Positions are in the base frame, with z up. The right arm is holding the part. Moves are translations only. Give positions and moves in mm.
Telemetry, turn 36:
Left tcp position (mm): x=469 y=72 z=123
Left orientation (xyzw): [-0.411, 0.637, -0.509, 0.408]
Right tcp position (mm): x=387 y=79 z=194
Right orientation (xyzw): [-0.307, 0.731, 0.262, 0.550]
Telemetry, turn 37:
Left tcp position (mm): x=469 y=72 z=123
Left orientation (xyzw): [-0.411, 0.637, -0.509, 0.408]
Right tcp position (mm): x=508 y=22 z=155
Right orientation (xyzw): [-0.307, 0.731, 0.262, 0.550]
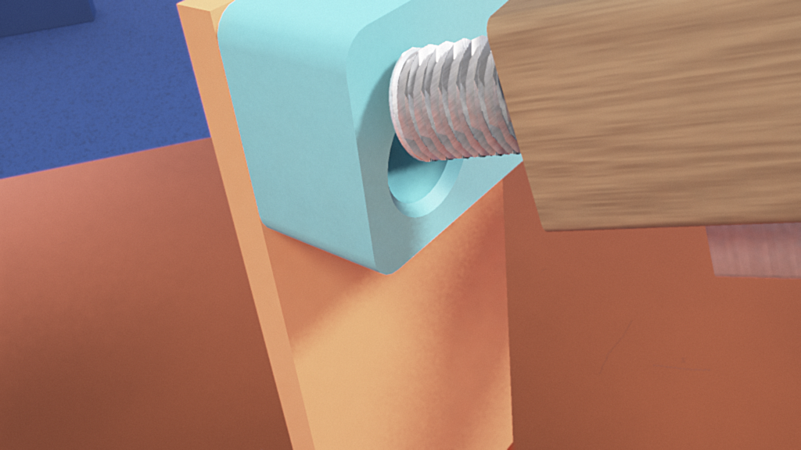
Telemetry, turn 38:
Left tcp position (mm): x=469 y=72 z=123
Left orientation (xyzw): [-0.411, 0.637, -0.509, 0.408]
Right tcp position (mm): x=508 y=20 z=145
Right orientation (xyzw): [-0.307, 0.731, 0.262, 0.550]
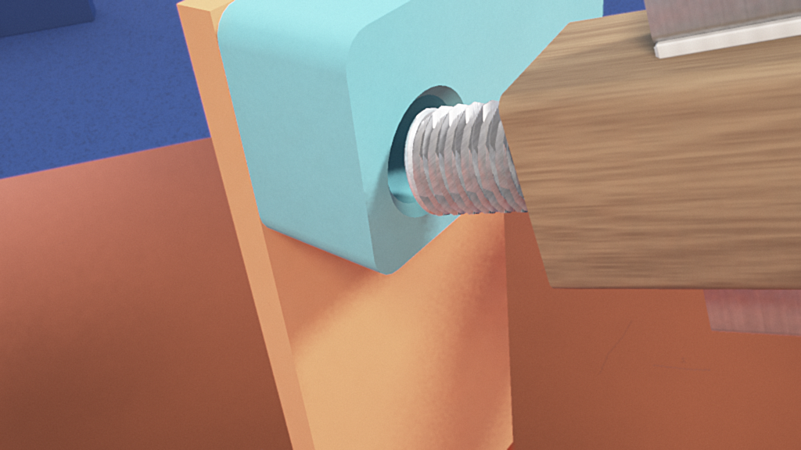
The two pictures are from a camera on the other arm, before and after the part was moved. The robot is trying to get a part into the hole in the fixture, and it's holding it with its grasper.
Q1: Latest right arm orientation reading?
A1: [-0.307, 0.731, 0.262, 0.550]
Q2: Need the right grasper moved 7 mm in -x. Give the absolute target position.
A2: x=501 y=20 z=145
